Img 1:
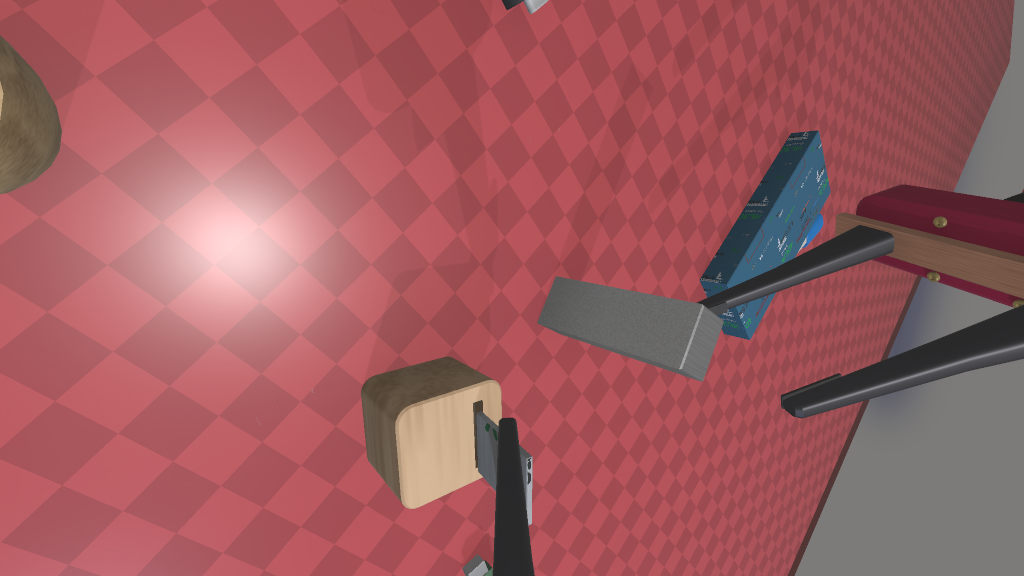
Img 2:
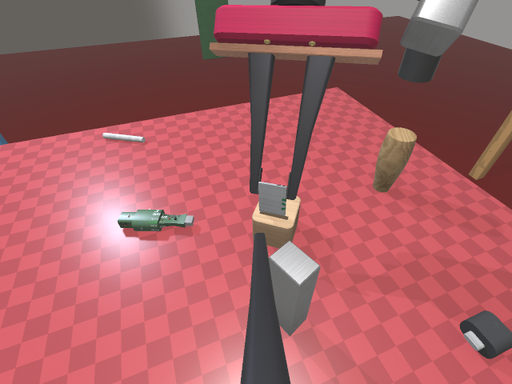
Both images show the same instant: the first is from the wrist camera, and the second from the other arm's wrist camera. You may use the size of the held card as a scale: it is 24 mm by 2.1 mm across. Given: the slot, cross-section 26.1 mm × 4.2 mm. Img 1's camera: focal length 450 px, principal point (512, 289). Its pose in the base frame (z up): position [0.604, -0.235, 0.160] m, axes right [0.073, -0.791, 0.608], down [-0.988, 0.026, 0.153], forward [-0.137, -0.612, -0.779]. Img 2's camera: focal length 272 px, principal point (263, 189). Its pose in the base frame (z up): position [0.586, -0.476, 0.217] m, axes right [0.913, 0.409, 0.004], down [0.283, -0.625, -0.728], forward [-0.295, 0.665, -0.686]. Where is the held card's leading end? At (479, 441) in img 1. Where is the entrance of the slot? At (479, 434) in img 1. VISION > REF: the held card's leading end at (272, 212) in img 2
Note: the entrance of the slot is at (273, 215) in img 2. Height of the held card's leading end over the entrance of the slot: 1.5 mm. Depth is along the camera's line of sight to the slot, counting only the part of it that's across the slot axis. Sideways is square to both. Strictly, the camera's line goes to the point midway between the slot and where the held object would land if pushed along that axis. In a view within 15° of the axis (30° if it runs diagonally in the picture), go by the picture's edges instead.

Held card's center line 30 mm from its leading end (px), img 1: (526, 488)
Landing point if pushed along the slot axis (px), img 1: (477, 439)
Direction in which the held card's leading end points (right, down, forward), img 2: [0.01, 0.79, 0.61]

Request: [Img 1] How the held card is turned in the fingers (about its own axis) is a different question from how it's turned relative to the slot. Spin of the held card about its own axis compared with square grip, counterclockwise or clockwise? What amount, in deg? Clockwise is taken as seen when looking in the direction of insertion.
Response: Clockwise, 1°
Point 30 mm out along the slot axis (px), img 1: (531, 473)

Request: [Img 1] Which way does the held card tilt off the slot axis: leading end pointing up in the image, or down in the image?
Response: Up
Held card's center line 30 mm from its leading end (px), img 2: (272, 186)

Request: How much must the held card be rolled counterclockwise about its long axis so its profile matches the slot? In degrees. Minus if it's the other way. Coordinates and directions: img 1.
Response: -1
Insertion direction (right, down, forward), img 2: [0.00, 0.73, 0.69]
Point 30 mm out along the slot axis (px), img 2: (275, 190)
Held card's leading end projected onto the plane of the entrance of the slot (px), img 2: (272, 213)

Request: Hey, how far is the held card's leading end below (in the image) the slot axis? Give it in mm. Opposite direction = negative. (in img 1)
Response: 2

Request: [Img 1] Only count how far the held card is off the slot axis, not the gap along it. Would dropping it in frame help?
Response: No
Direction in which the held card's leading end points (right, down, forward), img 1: [-0.54, -0.20, 0.82]

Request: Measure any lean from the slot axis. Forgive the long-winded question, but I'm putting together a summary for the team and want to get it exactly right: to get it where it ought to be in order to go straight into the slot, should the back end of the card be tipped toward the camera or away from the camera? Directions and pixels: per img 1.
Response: Away

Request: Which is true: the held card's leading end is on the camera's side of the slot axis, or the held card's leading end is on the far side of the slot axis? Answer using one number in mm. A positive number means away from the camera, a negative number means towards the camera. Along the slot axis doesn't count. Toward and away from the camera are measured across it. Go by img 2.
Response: 1
